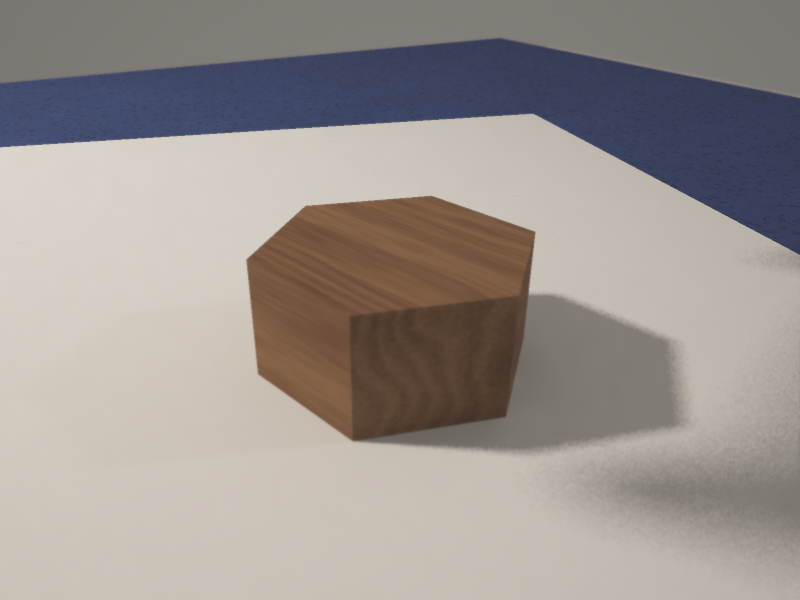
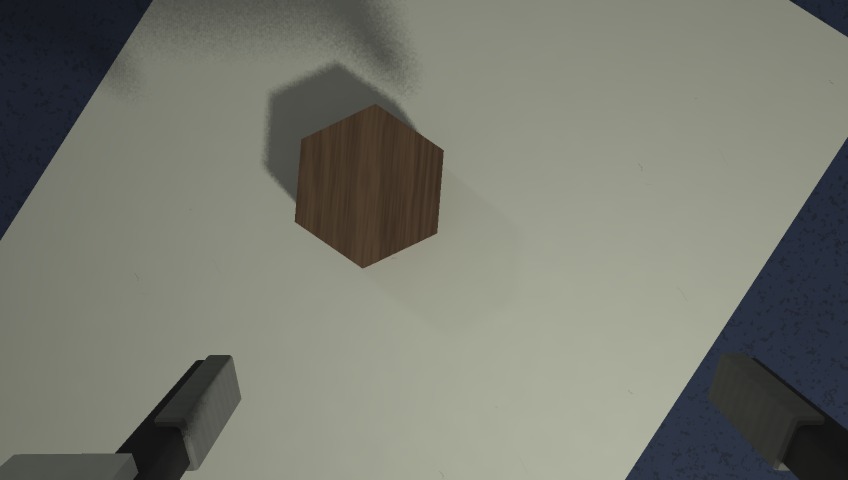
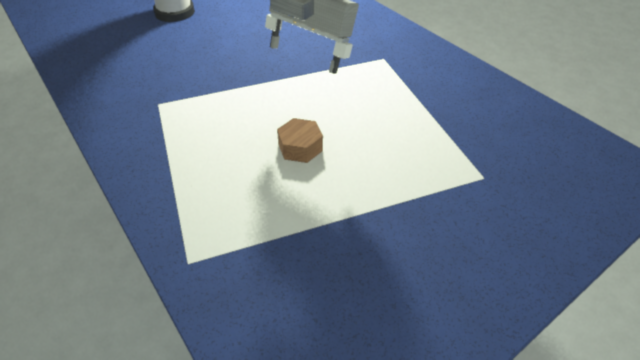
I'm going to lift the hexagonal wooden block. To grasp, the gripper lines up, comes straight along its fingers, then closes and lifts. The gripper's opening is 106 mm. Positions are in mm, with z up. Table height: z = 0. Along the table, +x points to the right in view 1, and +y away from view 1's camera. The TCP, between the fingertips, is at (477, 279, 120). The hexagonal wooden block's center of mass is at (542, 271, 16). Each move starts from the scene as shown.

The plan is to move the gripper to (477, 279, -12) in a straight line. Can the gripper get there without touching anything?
No.

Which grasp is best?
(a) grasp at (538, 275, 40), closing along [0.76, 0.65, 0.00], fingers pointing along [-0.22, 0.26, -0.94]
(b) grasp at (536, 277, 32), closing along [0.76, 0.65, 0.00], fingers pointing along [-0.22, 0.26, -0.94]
(b)

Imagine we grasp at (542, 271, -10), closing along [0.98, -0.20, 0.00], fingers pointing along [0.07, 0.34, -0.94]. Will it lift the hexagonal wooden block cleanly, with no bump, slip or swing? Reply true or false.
false

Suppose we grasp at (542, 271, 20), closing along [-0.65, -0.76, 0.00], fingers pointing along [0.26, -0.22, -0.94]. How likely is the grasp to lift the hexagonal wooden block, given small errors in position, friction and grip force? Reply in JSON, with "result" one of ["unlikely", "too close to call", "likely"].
{"result": "likely"}

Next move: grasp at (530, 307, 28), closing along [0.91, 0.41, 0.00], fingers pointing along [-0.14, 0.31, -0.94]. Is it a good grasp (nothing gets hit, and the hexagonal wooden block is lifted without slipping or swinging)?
No

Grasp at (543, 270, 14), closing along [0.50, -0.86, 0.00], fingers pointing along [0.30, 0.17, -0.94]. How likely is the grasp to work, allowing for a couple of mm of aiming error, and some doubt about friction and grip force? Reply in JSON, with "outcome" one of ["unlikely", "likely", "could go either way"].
{"outcome": "likely"}
